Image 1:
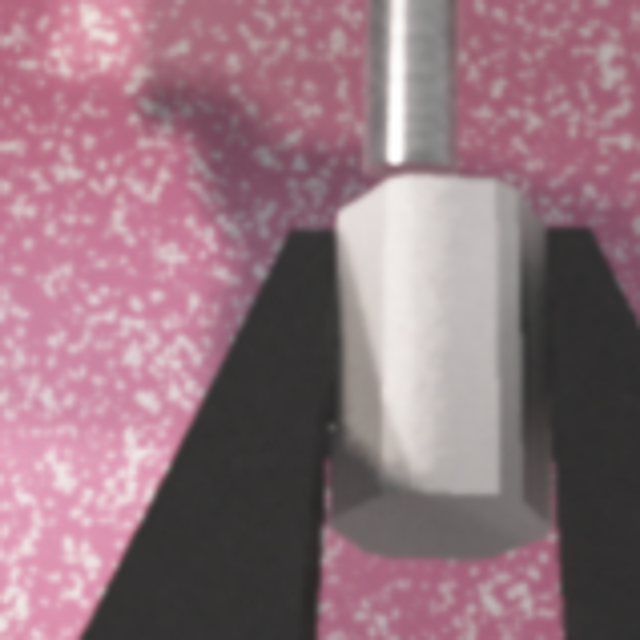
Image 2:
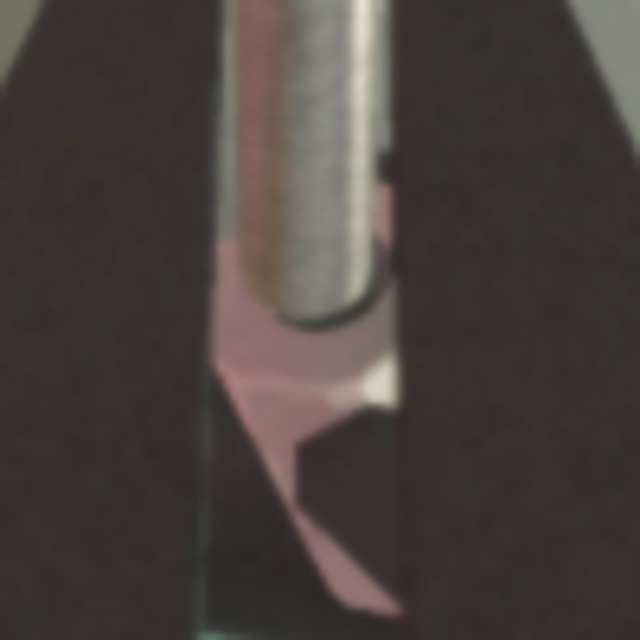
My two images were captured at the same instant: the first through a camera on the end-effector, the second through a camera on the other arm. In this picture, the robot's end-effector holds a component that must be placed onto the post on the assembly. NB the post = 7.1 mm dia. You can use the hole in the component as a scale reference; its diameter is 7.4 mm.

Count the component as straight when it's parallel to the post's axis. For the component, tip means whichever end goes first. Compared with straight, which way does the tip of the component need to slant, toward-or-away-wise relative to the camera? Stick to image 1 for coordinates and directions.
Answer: Toward the camera
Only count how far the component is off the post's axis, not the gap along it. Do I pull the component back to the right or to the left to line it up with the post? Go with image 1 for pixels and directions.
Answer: left
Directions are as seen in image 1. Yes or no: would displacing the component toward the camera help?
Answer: No
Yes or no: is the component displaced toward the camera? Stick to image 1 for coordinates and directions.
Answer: Yes
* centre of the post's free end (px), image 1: (410, 172)
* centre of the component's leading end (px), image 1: (440, 221)
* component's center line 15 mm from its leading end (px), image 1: (440, 412)
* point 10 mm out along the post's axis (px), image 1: (407, 306)
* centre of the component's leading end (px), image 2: (328, 277)
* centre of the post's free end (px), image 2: (304, 264)
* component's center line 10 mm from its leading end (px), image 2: (376, 384)
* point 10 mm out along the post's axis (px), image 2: (303, 380)
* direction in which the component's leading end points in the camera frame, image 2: [-0.29, -0.68, -0.67]
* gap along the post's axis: 0.004 m
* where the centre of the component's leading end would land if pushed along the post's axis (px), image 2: (328, 231)
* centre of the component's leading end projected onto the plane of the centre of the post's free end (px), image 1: (441, 169)
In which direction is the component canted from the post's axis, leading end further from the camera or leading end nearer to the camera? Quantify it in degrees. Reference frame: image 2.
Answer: 1° nearer
